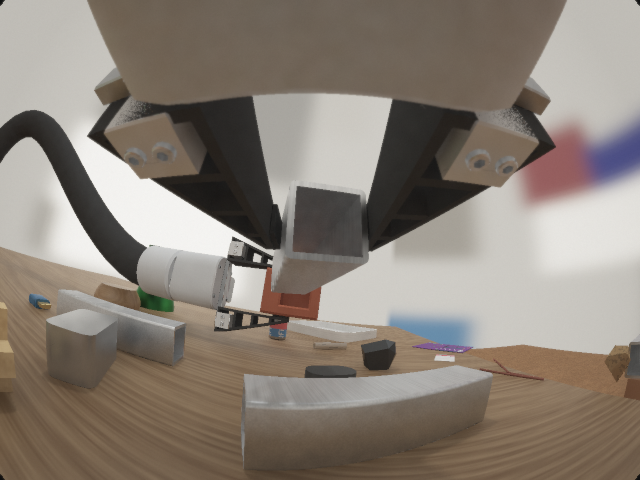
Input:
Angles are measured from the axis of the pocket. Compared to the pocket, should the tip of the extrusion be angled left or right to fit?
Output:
Right.
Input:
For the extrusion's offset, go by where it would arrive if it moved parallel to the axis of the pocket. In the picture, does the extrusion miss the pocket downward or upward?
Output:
It misses upward in the picture.
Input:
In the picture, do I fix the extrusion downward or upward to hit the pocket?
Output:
Fix it downward in the picture.
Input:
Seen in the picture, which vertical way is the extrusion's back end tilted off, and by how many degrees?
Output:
Down, 2°
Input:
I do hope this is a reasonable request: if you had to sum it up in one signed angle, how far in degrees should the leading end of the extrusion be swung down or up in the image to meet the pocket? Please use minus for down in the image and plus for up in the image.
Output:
-2°
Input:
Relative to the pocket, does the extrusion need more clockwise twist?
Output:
Yes.
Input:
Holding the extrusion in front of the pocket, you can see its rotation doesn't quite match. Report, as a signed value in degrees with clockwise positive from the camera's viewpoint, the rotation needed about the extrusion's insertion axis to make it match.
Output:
+6 degrees
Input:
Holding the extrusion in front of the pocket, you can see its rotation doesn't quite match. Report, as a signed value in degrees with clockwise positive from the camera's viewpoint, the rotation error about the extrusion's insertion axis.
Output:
-6 degrees
